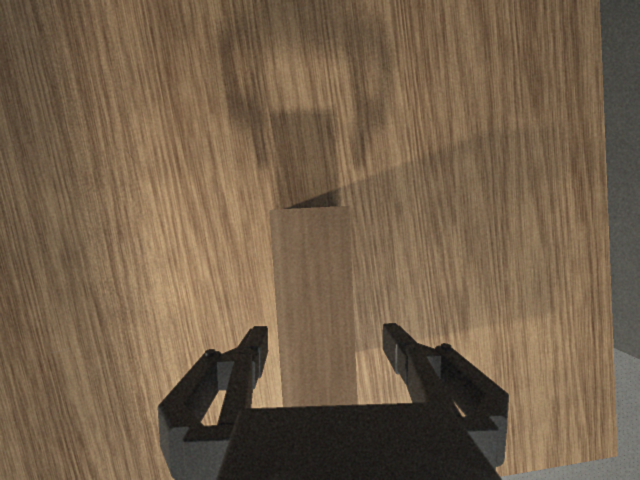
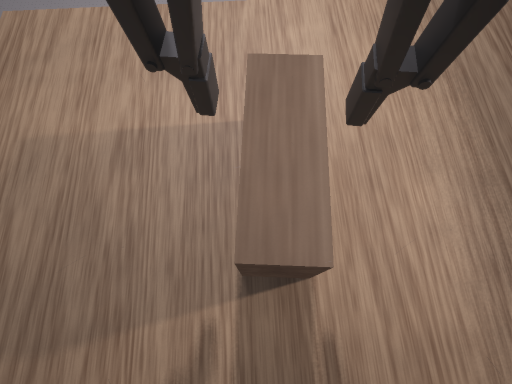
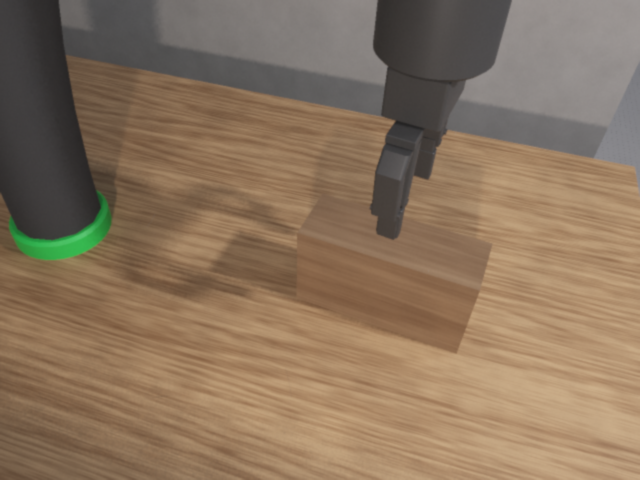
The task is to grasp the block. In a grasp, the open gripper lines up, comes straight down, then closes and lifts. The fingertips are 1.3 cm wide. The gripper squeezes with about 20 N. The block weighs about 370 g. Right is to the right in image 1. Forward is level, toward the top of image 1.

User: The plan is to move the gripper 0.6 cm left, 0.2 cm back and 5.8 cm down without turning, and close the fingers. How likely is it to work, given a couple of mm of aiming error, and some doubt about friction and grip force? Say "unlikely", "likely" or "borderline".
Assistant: likely

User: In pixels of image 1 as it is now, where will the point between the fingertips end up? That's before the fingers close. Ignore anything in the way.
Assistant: (312, 307)

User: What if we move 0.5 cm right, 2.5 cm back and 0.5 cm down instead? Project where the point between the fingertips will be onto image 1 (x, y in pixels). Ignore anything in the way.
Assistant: (334, 375)

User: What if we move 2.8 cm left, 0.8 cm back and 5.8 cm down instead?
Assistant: (283, 315)

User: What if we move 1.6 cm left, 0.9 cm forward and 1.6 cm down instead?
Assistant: (298, 313)

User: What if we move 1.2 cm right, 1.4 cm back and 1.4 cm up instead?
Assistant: (350, 374)

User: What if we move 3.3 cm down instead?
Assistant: (322, 316)

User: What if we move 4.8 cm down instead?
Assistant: (321, 309)

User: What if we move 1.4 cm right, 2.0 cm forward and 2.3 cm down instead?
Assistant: (344, 291)

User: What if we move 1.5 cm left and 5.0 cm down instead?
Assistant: (300, 308)
